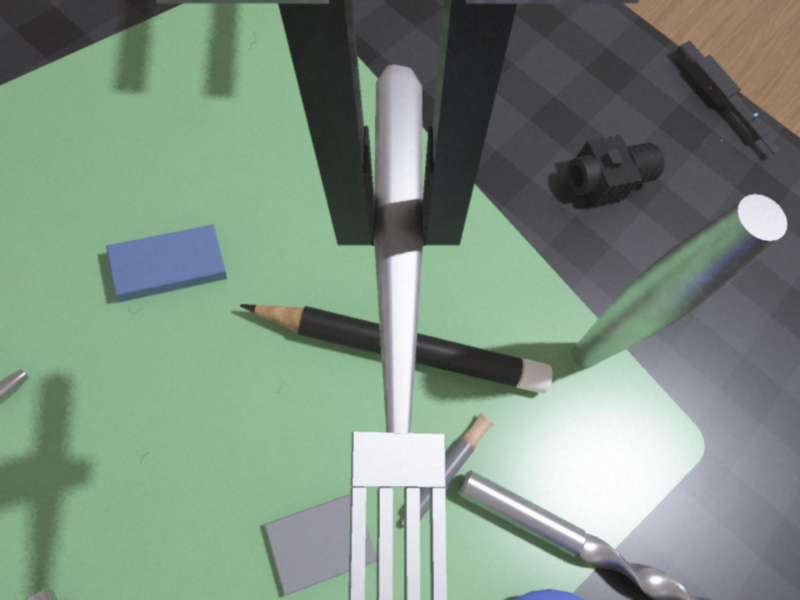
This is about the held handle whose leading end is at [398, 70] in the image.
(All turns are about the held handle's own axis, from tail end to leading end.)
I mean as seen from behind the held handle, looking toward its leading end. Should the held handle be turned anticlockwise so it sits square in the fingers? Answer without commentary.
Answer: yes
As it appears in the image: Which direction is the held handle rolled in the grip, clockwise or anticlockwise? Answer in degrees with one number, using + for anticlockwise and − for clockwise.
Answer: -18
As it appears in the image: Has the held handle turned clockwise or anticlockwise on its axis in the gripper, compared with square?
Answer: clockwise
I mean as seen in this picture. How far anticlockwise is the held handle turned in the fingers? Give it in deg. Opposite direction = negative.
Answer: -18
